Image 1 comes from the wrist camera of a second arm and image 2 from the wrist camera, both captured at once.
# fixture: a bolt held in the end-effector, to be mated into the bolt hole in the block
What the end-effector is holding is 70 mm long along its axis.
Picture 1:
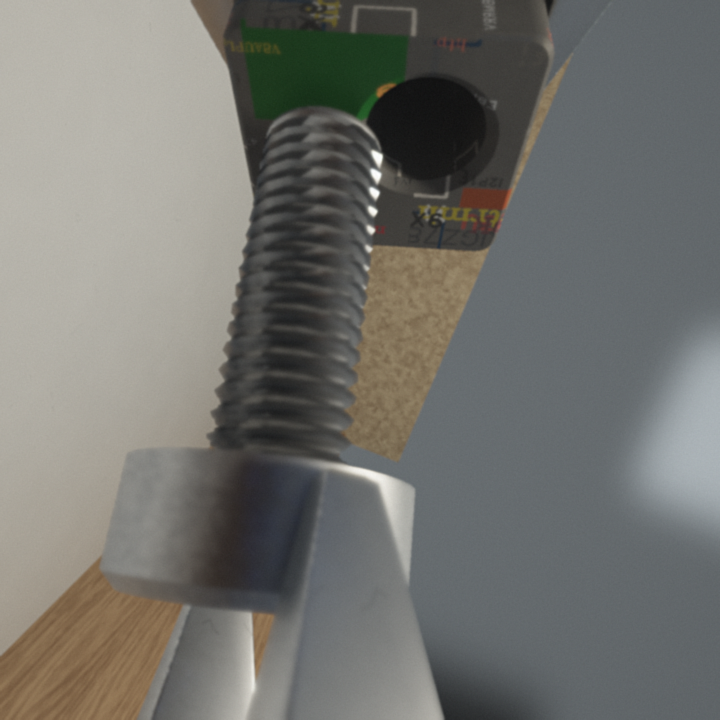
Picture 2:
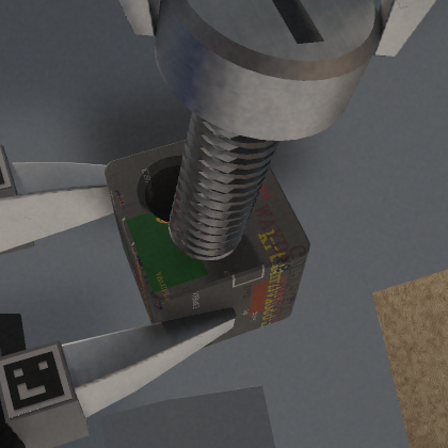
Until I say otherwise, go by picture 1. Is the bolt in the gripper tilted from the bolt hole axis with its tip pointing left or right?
right
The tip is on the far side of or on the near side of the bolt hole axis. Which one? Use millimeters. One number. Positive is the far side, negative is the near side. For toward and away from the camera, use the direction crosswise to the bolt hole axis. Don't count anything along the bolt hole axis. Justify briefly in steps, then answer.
Picture 1: tip at (324, 147), bolt hole at (424, 140)
Picture 2: tip at (204, 232), bolt hole at (180, 189)
Let g be the gap along the axis, d the offset away from picture 1's camera, and s the offset to the right in picture 1
s ≈ -16.8 mm
In picture 1 it looks 0.5 mm out along the axis: 0.62 g + 0.78 d + 0.1 s = 0.5
In picture 2 it looks 5.5 mm across the axis (right is positive): 0.97 d - 0.25 s = 5.5
Solving: g = 1.8 mm, d = 1.3 mm
Answer: 1.3
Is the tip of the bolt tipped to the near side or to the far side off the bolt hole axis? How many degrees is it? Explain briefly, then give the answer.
If it were straight, the bolt would be seen about 40° from end-on
It's seen about 50° from end-on
Its back end leans 50 - 40 = 10° to the far side, so its tip points to the near side
Answer: near side, 10 degrees
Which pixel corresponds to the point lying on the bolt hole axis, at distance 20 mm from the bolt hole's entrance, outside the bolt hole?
(423, 229)
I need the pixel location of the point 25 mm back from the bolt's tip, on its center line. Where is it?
(304, 279)
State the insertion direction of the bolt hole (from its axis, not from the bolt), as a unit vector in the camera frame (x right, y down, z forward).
[0.07, -0.86, 0.51]
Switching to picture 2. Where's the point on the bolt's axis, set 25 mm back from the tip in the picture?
(223, 169)
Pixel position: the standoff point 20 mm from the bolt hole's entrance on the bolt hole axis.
(176, 140)
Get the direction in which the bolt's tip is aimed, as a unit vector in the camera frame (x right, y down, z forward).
[-0.20, 0.45, 0.87]
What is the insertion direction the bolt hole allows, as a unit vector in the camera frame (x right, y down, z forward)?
[-0.02, 0.42, 0.91]
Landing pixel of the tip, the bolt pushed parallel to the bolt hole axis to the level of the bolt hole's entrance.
(204, 236)
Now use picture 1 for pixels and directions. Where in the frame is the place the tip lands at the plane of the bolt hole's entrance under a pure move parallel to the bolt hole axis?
(325, 139)
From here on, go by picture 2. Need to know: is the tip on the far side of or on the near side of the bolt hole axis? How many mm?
near side, 15.8 mm
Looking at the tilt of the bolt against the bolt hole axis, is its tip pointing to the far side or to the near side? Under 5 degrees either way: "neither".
neither
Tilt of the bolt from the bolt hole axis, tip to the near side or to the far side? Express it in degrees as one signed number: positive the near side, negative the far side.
1
